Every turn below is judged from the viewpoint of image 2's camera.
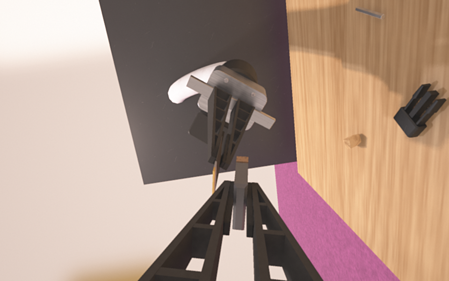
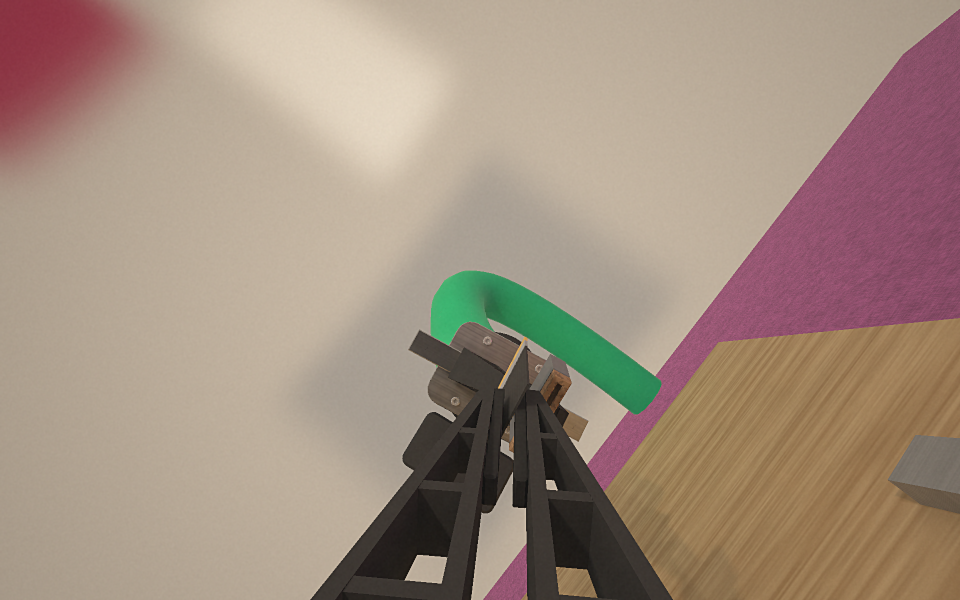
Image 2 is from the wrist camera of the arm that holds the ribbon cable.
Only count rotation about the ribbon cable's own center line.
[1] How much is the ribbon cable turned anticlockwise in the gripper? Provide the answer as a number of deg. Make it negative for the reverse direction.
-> -24

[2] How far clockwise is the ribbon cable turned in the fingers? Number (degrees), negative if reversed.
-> +24
